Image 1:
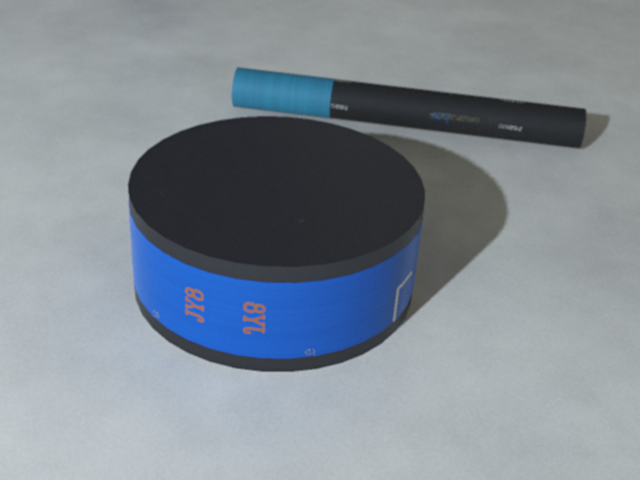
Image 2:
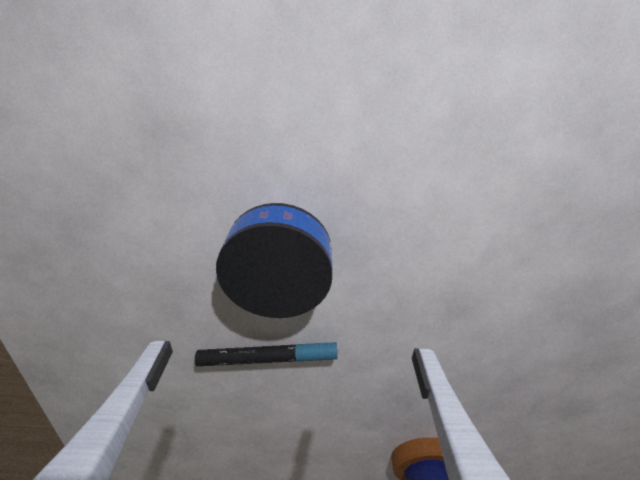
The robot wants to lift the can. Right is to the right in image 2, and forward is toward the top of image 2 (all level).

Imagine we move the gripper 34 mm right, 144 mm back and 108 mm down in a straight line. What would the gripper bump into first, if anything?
Nothing
